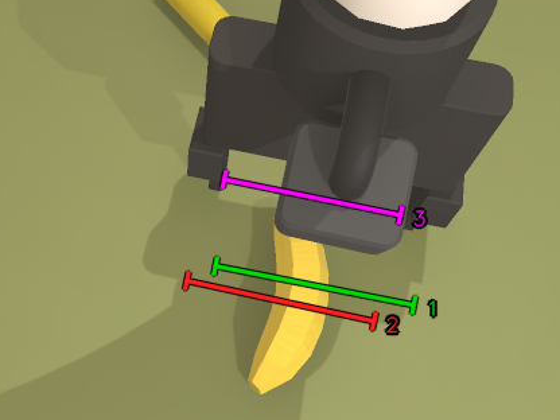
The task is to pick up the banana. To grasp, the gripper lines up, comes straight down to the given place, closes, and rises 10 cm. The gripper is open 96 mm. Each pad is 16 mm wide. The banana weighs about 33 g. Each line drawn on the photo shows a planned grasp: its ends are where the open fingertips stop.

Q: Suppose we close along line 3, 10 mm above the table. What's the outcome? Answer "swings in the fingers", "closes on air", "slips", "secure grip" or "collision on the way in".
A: closes on air
